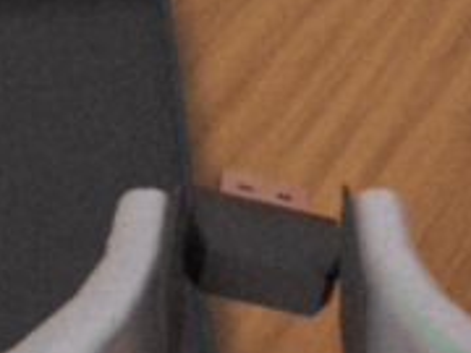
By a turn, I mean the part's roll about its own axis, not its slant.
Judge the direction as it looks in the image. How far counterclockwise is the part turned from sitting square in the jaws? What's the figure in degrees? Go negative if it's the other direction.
-14
